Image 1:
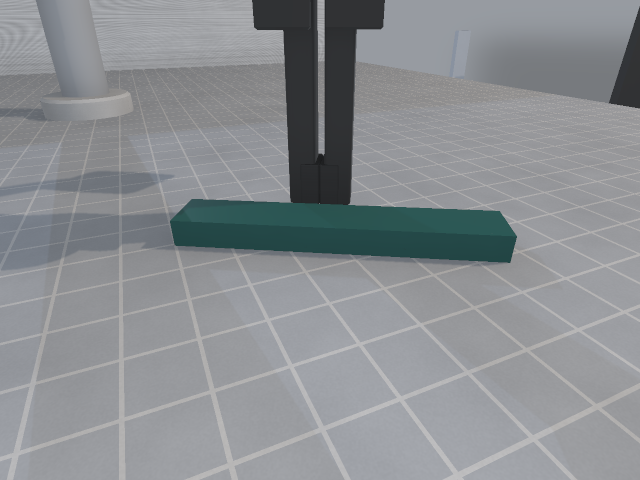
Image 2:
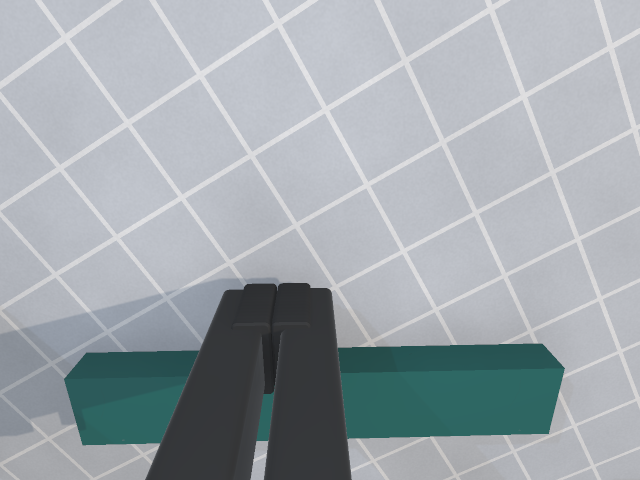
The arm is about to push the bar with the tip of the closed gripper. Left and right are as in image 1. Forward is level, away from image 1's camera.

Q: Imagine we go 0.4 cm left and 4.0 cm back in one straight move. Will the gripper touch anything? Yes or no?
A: Yes
